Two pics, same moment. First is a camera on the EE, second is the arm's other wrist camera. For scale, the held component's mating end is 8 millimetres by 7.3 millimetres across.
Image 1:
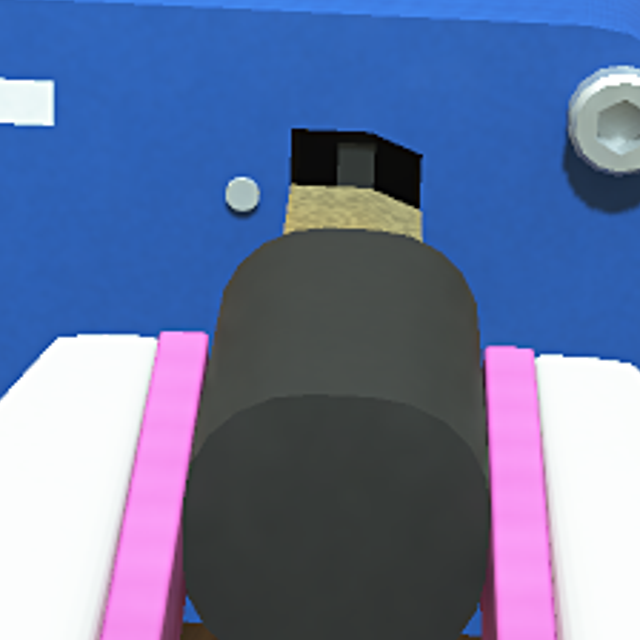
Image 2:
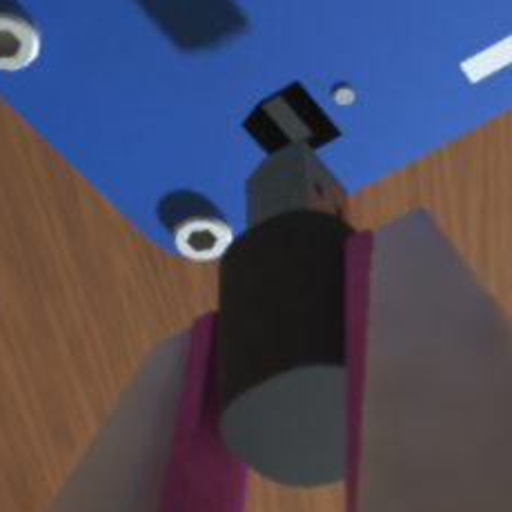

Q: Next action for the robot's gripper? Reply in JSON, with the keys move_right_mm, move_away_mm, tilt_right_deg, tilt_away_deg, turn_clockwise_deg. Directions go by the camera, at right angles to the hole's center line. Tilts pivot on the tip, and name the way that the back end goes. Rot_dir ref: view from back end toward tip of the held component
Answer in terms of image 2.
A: {"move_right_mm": 0.0, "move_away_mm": -0.2, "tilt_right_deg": 0, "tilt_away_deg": 0, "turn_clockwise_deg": 0}
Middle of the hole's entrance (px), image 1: (354, 198)
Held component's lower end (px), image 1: (353, 252)
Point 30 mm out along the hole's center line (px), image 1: (338, 446)
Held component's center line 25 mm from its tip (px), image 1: (339, 481)
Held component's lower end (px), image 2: (292, 180)
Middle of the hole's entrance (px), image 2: (288, 125)
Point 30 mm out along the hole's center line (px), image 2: (307, 347)
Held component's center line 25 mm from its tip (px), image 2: (309, 381)
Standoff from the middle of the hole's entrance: 0.0084 m
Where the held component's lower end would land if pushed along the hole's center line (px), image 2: (288, 127)
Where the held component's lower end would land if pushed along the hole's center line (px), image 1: (357, 195)
